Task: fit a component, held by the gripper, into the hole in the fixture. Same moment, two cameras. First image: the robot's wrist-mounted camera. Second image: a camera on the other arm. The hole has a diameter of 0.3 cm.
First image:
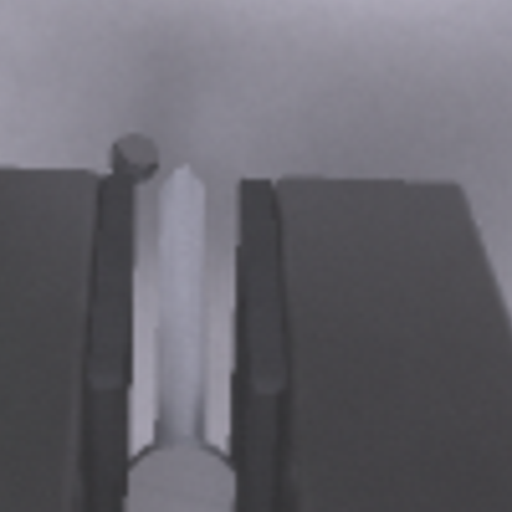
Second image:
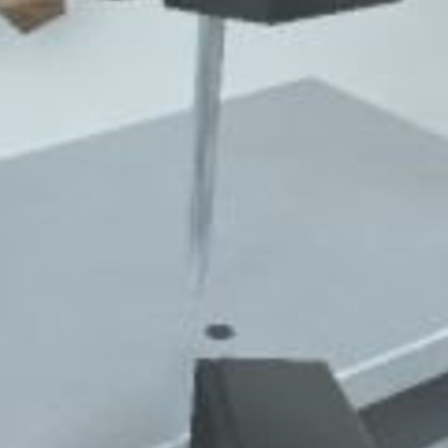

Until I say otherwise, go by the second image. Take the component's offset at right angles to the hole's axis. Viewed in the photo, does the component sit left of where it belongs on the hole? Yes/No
Yes
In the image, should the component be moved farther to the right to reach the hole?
Yes
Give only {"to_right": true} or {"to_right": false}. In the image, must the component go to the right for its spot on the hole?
{"to_right": true}
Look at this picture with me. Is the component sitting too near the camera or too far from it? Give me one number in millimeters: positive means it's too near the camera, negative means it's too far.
-1.7 mm
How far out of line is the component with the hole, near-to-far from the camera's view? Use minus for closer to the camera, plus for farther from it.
+1.7 mm
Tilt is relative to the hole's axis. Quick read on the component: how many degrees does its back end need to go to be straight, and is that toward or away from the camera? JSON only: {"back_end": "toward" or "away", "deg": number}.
{"back_end": "toward", "deg": 10.1}
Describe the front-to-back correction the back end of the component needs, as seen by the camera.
Leaning toward the camera
